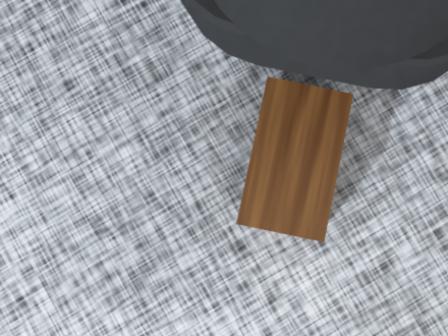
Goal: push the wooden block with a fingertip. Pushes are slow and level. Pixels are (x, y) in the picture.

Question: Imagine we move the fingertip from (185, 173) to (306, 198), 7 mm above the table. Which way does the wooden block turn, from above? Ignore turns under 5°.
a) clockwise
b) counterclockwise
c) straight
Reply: b
